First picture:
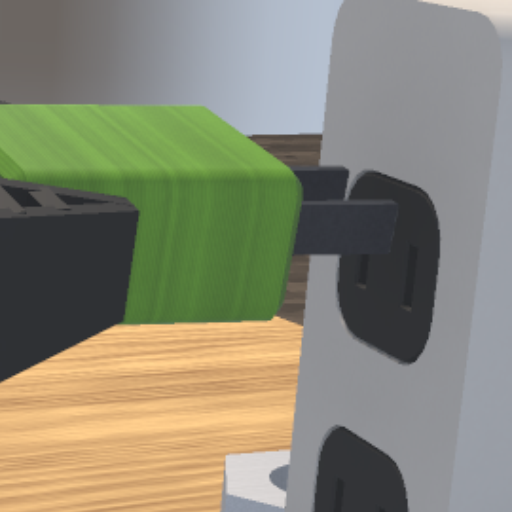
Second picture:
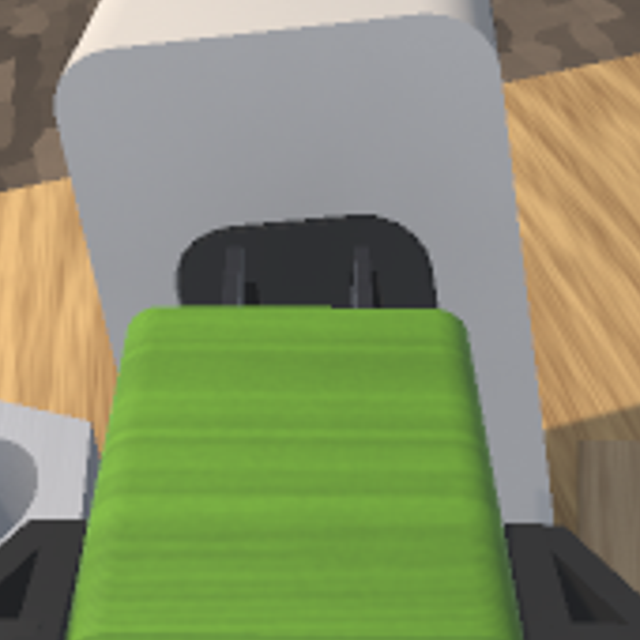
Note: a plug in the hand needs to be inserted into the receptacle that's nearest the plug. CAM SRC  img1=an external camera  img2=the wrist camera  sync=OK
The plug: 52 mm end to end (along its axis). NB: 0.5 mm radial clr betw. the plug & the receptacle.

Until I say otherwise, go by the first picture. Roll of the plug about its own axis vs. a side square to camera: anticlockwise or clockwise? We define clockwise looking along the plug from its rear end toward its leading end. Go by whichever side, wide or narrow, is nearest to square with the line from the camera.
Clockwise

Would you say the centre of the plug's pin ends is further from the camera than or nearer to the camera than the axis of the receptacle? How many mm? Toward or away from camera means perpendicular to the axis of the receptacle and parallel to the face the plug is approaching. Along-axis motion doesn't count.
Nearer, 1.5 mm

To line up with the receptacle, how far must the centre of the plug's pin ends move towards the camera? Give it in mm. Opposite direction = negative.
-1.5

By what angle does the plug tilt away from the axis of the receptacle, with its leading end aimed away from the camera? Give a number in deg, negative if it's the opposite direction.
4

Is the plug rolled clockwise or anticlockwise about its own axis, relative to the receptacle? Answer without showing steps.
Clockwise

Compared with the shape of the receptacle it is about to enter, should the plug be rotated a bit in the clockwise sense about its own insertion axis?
No

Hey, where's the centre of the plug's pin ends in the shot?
(368, 209)

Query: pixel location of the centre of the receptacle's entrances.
(385, 265)

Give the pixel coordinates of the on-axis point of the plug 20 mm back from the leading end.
(220, 210)

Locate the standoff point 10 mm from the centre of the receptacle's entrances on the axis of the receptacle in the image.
(310, 265)

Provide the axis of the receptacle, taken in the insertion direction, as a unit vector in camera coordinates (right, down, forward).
[0.96, -0.02, 0.26]

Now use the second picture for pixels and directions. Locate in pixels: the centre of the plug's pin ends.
(297, 271)

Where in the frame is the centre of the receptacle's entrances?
(308, 309)

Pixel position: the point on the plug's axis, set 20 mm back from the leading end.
(296, 409)

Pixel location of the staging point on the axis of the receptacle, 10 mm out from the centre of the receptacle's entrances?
(301, 373)

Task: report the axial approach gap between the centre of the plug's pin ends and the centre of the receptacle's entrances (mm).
3.2 mm

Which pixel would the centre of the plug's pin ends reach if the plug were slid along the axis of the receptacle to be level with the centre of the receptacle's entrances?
(300, 252)

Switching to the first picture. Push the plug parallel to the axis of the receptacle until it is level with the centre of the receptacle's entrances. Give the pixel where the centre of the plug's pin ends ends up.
(392, 209)

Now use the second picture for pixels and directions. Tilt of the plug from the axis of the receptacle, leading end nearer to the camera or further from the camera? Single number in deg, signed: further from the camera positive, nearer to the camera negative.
1
